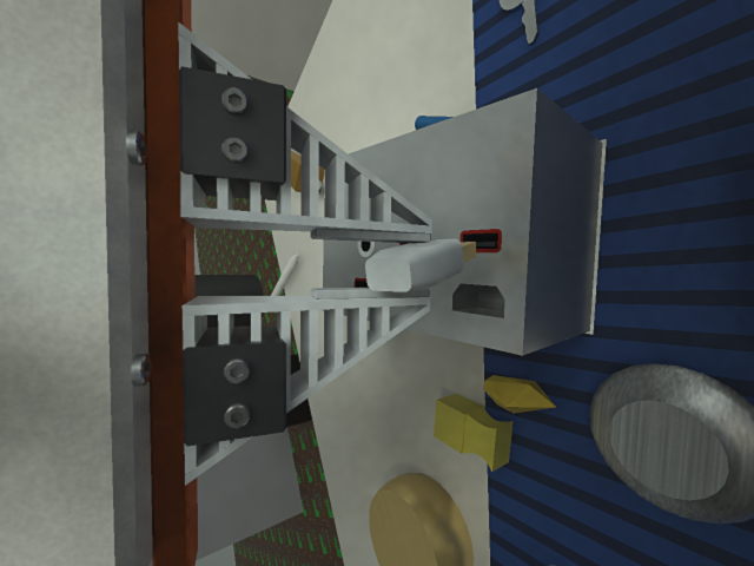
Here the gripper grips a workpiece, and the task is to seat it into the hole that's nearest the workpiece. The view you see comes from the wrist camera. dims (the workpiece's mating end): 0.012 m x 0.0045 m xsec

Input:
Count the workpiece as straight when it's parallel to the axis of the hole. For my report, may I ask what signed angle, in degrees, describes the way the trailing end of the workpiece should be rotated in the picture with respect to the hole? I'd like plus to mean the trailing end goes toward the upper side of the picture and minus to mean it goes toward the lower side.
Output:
+9.2°

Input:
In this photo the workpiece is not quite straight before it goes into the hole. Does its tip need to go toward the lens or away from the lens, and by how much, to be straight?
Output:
Toward the lens, 13.3°

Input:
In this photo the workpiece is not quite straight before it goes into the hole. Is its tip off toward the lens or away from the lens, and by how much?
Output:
Away from the lens, 13.3°

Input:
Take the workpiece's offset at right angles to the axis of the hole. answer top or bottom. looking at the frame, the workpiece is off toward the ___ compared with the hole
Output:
bottom

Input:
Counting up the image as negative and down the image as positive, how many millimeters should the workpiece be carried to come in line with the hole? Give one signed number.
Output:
-3.3 mm
